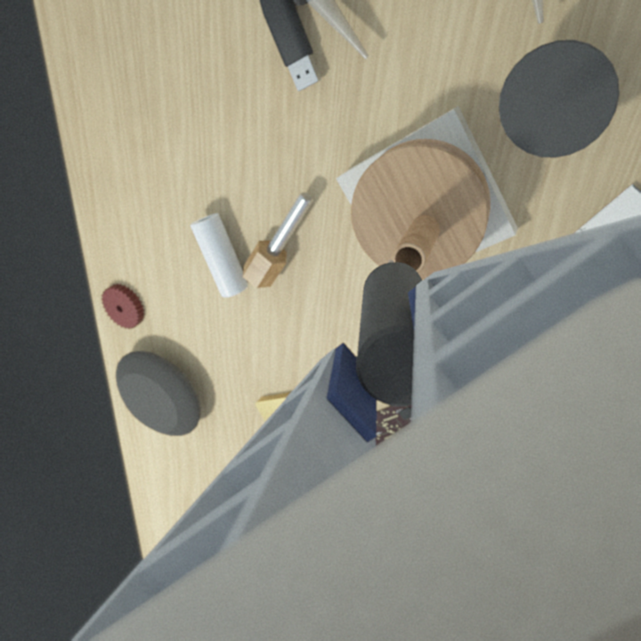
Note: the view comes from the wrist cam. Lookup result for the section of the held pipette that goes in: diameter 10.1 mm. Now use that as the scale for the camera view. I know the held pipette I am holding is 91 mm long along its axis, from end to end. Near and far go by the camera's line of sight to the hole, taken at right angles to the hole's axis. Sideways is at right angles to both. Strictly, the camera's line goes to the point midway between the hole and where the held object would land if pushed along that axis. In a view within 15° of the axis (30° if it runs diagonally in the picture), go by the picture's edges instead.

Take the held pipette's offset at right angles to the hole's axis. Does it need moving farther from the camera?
Yes.

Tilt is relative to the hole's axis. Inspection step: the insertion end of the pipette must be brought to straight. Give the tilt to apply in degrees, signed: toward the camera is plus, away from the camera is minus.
13°

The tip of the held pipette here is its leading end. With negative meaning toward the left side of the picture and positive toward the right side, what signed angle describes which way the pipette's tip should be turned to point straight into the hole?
+8°

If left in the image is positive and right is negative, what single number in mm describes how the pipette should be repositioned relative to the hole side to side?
-5.1 mm

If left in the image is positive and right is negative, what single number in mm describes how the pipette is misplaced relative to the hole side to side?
+5.1 mm
